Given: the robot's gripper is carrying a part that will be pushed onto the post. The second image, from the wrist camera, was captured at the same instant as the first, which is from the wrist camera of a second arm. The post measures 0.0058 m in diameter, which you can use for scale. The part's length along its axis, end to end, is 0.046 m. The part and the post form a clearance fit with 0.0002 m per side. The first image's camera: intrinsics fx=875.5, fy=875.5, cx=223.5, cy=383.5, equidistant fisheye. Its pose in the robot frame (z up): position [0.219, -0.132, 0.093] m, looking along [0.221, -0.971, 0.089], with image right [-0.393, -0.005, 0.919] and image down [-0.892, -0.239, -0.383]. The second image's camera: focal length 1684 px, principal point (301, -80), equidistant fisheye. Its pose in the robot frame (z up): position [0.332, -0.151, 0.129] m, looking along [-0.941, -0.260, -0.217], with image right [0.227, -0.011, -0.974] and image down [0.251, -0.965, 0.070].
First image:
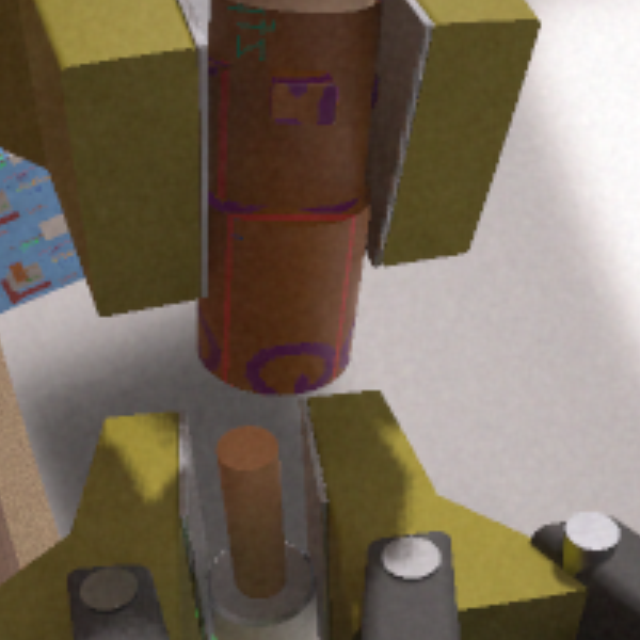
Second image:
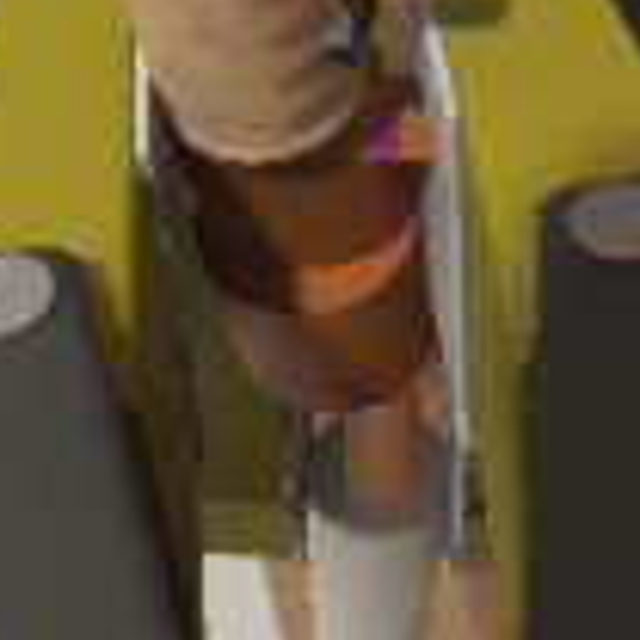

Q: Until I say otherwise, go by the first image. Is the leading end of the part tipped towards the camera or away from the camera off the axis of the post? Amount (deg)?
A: towards, 2°
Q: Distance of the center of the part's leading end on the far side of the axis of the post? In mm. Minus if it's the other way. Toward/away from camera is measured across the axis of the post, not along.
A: +1
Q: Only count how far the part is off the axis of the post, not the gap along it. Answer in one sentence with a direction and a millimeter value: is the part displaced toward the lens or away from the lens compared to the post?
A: It is displaced 1 mm away from the lens.
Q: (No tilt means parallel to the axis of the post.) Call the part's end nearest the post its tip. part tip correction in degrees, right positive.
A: 7
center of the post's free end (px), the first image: (247, 447)
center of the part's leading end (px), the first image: (273, 348)
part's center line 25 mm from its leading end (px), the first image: (292, 69)
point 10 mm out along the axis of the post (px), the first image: (238, 365)
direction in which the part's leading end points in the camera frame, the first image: [-0.03, 0.78, 0.63]
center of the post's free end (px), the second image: (384, 369)
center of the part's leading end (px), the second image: (338, 322)
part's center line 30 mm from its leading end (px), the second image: (264, 77)
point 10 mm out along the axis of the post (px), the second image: (387, 308)
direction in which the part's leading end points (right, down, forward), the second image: [0.14, 0.62, 0.78]
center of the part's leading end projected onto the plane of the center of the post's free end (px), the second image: (338, 384)
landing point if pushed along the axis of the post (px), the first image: (279, 433)
